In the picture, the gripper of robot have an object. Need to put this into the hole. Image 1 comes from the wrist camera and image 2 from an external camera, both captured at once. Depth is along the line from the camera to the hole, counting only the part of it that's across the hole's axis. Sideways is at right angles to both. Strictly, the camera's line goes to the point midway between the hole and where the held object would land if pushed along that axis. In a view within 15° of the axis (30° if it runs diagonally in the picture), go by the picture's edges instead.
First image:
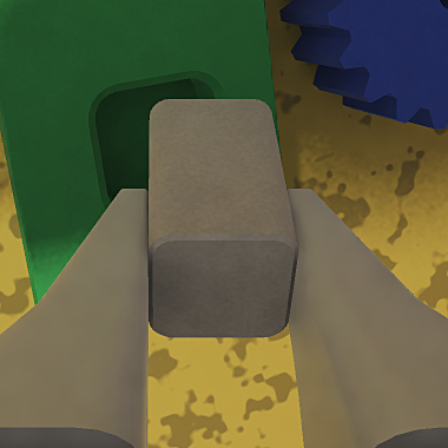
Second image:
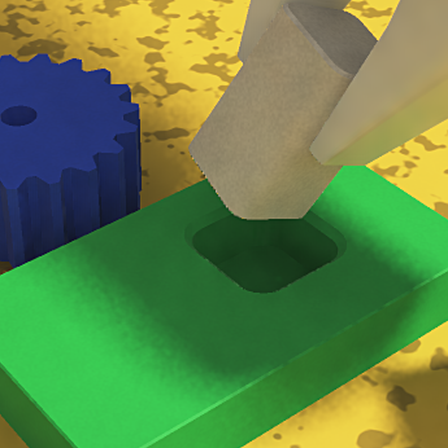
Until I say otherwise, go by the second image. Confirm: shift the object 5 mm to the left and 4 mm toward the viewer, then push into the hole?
Not yet. That move goes the wrong way. Tilt the object's rear end 29° to the left and 3° toward the viewer, pivoting on its tip. Twist it 5° anticlockwise, as seen from its rear end. Shift the object 5 mm to the right and 4 mm toward the viewer. Then push it straight in.
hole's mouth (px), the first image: (163, 147)
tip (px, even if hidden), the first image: (209, 147)
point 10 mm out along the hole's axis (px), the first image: (177, 156)
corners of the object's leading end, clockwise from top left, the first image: (153, 100), (269, 100), (260, 191), (153, 191)
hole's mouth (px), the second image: (265, 238)
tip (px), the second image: (245, 182)
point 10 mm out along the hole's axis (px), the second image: (267, 201)
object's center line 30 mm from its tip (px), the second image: (324, 72)
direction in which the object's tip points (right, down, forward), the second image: [-0.47, 0.69, 0.56]
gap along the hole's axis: 12 mm
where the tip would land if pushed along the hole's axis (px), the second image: (243, 227)
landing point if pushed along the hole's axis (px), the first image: (190, 137)

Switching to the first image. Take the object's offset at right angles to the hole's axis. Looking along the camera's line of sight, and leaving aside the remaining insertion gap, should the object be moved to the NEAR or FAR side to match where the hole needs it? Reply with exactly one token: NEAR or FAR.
NEAR
